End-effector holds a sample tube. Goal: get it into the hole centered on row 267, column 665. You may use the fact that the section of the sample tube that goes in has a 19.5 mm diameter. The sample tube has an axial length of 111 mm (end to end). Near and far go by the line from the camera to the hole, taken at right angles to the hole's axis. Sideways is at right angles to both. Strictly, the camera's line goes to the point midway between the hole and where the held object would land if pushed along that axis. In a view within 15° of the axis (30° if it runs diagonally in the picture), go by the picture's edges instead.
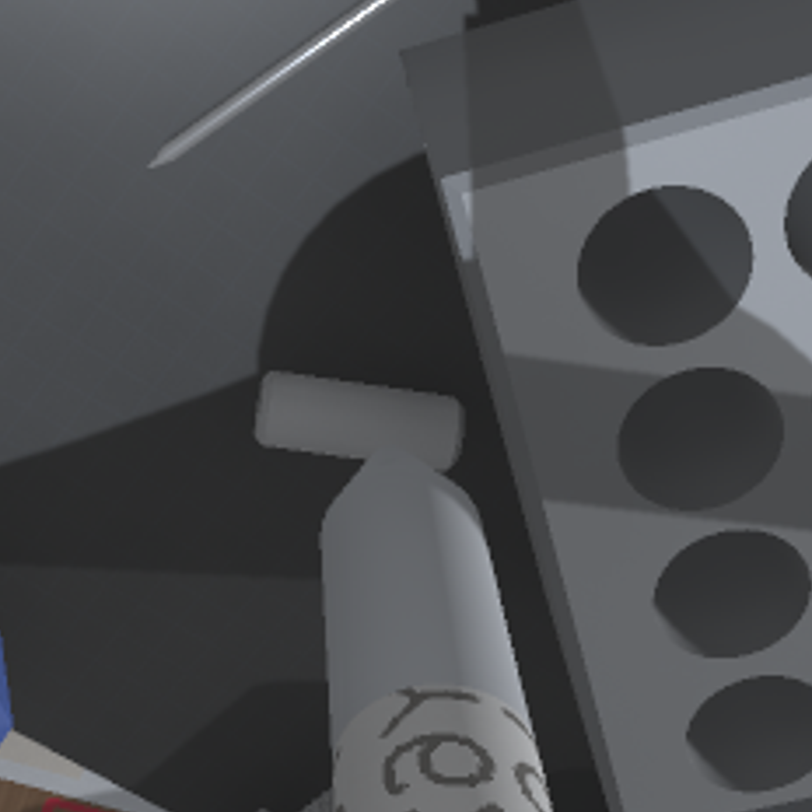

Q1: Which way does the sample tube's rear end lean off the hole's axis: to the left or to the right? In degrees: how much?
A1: 0 deg
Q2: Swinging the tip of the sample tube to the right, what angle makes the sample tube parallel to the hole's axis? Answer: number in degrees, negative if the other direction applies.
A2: 0
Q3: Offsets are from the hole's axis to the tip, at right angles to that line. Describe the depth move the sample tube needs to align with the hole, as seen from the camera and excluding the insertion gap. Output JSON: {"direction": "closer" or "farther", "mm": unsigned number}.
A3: {"direction": "closer", "mm": 12}
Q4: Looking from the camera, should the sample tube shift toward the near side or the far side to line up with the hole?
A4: Near side
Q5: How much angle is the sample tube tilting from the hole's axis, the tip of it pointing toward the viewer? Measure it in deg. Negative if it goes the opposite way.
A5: 0
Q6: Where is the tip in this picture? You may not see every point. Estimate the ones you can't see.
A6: [389, 460]
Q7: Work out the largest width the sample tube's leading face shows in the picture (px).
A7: 37 px
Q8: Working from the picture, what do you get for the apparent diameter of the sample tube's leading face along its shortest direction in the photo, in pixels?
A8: 31 px
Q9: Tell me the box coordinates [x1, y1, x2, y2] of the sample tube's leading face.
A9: [371, 444, 408, 476]
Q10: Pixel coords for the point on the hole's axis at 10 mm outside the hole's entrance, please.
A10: [686, 300]
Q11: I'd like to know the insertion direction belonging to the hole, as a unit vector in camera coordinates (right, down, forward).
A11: [-0.01, -0.39, 0.92]
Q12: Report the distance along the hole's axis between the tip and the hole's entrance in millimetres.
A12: 3 mm
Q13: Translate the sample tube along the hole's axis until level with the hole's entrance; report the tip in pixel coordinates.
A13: [388, 447]
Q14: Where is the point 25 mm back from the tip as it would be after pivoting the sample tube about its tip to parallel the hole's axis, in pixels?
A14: [406, 575]
